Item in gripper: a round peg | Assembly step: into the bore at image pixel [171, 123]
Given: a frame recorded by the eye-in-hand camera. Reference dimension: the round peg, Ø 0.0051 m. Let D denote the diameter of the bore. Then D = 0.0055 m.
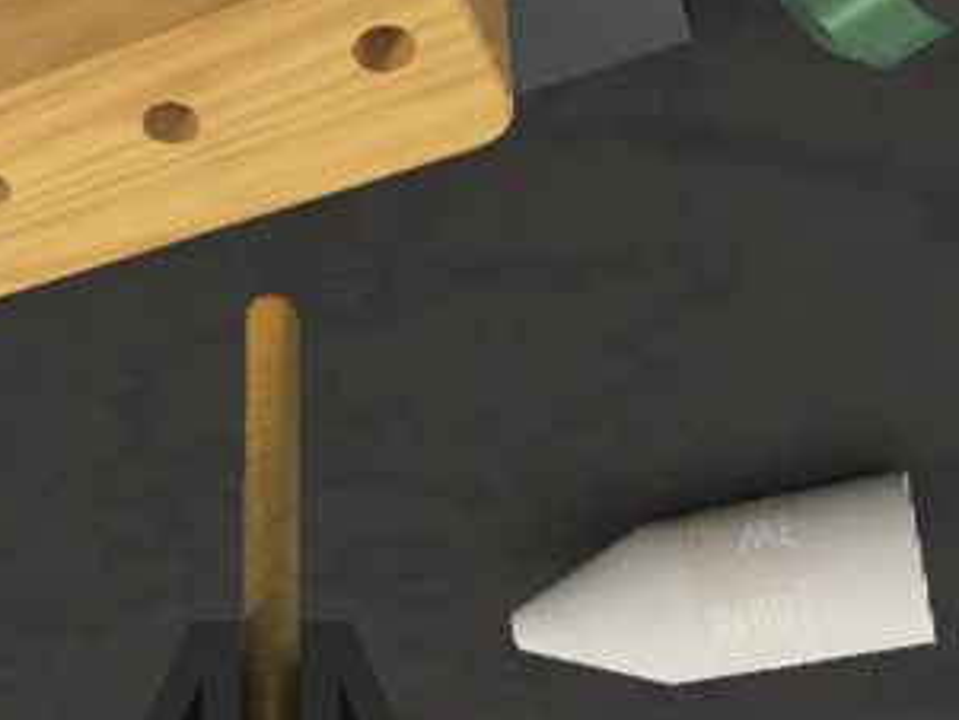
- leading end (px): (271, 299)
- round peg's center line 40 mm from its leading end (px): (270, 672)
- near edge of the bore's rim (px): (170, 102)
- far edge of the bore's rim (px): (172, 144)
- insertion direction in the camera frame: [-0.01, -0.94, 0.34]
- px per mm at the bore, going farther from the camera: 7.7
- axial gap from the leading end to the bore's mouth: 7.6 mm
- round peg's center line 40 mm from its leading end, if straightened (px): (274, 674)
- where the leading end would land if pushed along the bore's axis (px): (271, 235)

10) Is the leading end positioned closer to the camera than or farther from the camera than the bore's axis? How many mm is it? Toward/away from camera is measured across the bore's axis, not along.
farther, 16.0 mm

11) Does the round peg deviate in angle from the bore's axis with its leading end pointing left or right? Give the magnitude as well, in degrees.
0°
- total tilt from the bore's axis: 1°
